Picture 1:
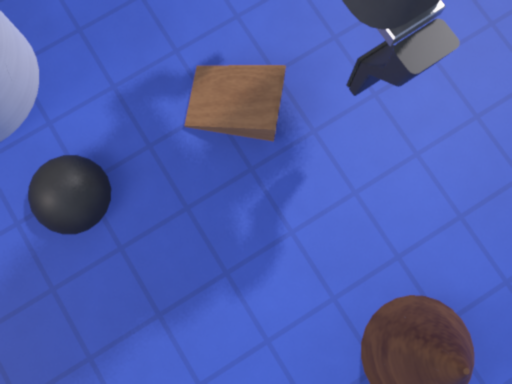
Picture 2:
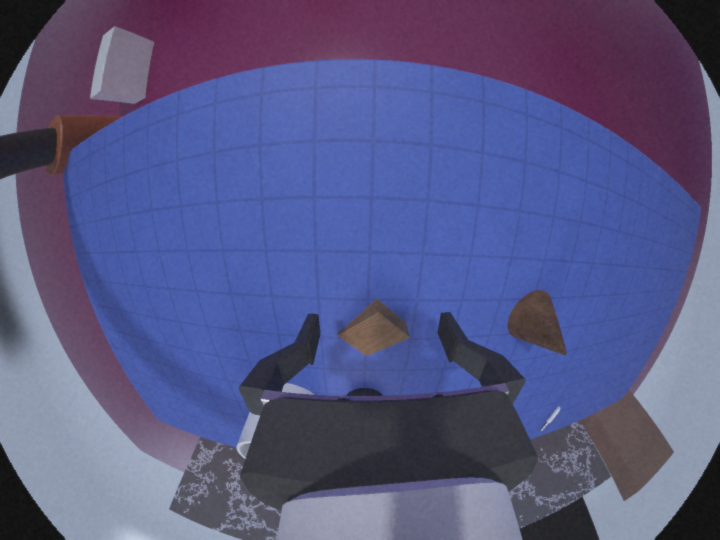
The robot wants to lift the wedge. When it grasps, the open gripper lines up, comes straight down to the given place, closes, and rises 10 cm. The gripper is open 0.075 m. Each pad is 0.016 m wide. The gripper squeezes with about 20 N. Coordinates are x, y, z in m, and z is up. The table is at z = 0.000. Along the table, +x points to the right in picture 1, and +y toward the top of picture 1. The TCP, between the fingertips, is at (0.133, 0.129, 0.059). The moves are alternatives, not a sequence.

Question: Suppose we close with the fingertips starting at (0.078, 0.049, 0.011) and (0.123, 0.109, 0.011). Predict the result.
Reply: A finger hits the wedge on the way in.

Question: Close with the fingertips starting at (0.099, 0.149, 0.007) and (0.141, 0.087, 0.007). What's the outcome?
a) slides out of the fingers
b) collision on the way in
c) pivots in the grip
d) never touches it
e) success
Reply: a

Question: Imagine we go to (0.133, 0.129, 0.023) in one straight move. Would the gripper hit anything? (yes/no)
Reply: no

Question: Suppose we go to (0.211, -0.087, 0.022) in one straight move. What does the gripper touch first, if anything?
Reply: The cone

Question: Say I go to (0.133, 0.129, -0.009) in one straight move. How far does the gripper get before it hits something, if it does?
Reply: About 0.061 m
